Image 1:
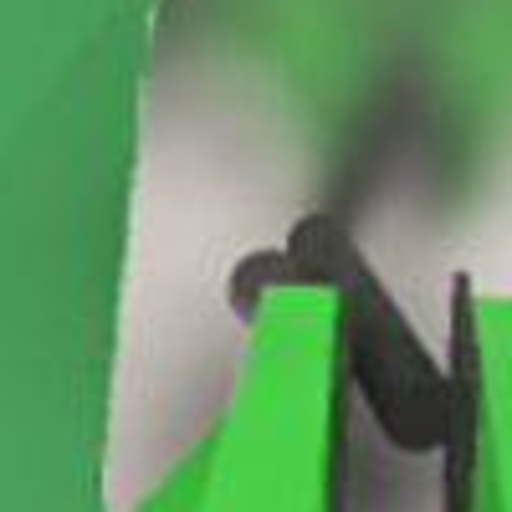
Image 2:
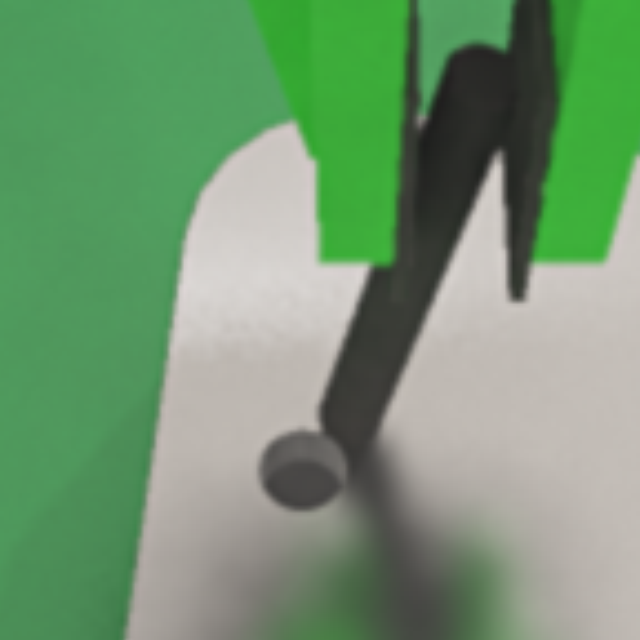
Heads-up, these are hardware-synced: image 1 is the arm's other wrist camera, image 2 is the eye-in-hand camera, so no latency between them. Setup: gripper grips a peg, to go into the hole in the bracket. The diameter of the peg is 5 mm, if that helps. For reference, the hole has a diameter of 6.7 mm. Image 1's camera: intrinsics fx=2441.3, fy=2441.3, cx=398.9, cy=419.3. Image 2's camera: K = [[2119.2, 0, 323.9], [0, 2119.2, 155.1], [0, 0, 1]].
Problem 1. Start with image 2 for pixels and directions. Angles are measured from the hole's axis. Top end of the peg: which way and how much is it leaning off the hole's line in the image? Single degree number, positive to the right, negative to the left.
10°
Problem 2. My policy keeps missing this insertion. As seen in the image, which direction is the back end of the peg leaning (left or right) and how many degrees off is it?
Right, 10 degrees
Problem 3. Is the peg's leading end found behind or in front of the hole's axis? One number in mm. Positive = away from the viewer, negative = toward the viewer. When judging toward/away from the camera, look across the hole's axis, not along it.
4
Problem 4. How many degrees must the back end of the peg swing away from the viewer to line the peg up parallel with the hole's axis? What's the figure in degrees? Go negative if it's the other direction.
-1
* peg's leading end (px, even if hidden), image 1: (316, 244)
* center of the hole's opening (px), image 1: (270, 290)
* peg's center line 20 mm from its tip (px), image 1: (356, 308)
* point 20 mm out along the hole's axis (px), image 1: (256, 364)
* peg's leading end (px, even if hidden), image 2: (348, 418)
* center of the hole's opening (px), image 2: (302, 470)
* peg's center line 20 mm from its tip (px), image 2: (399, 289)
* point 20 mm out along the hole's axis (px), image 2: (299, 350)
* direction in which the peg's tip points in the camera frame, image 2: [-0.17, 0.55, 0.82]
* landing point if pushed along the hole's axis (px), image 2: (348, 421)
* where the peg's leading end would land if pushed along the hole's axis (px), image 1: (317, 242)
